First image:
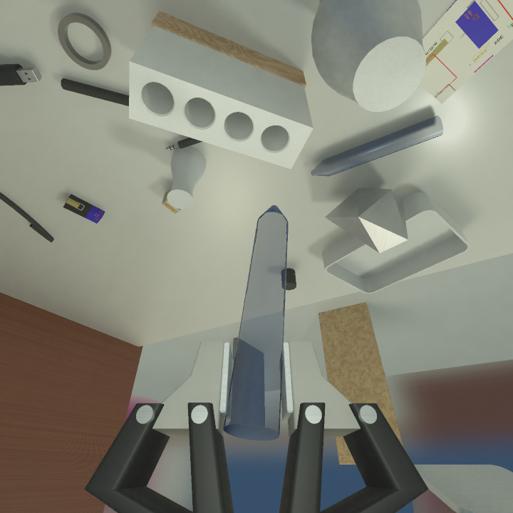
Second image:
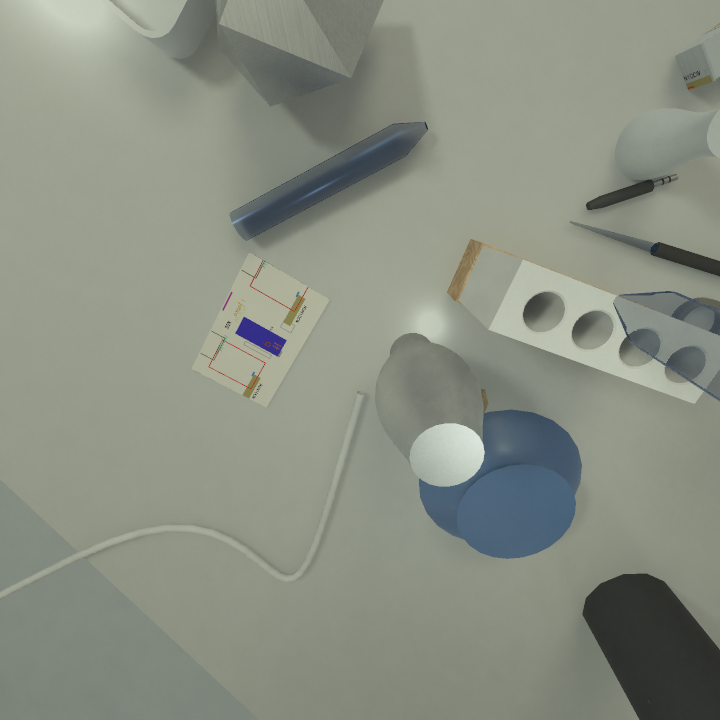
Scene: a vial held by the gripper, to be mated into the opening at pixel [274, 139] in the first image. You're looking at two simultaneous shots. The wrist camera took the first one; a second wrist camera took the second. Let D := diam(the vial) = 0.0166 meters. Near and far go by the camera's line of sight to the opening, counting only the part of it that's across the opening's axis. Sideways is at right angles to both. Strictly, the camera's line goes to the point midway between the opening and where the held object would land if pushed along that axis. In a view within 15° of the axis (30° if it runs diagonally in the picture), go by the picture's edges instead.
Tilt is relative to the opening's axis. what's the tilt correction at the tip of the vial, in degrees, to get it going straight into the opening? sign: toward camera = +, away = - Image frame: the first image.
+8.4°
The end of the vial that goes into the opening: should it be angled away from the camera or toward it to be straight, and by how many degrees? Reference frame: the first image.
Toward the camera, 8.4°
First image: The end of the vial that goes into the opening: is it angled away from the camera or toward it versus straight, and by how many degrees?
Away from the camera, 8.4°
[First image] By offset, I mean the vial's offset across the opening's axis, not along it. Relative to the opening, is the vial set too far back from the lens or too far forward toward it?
Too far back from the lens, 14.9 mm.
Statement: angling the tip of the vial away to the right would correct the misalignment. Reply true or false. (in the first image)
false
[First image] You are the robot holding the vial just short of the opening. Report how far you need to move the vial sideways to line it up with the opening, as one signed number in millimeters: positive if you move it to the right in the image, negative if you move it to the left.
+2.7 mm
